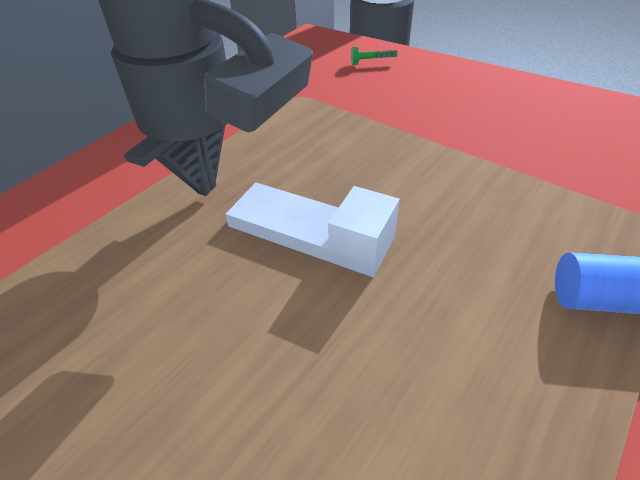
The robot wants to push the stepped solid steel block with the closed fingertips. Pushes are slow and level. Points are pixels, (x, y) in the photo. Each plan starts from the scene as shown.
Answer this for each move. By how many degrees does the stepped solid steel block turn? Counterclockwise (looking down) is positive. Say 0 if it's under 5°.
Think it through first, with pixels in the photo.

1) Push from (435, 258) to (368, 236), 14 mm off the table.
Center of mass: (327, 225)
The line of the push goes through the center of mass.
That leaves almost no lever to turn it.
Answer: 0

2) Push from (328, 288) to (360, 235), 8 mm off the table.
Center of mass: (327, 225)
Looking along the push, its line passes 23 mm right of the center of mass.
Pushing on the right turns it counterclockwise.
Answer: 38

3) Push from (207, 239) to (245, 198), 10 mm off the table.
Center of mass: (327, 225)
Looking along the push, its line passes 70 mm left of the center of mass.
Pushing on the left turns it clockwise.
Answer: -20

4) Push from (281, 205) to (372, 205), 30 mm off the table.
Center of mass: (327, 225)
The line of the push goes through the center of mass.
That leaves almost no lever to turn it.
Answer: 0

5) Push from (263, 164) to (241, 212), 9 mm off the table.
Center of mass: (327, 225)
Looking along the push, its line passes 64 mm right of the center of mass.
Pushing on the right turns it counterclockwise.
Answer: 24
